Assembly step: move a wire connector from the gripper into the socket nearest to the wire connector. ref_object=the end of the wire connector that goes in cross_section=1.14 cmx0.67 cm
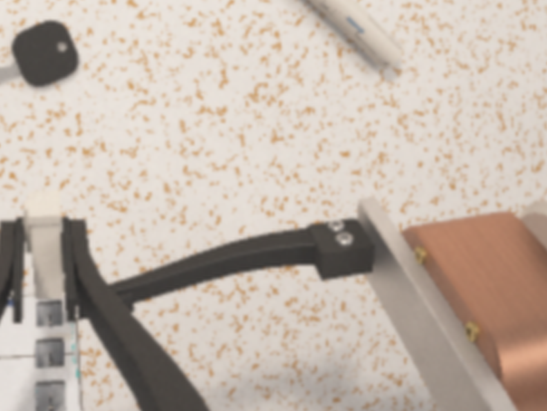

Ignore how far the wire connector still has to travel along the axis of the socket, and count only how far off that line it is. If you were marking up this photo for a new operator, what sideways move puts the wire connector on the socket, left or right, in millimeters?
Left, 1.3 mm
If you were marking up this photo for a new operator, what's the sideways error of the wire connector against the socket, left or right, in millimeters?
Right, 1.3 mm
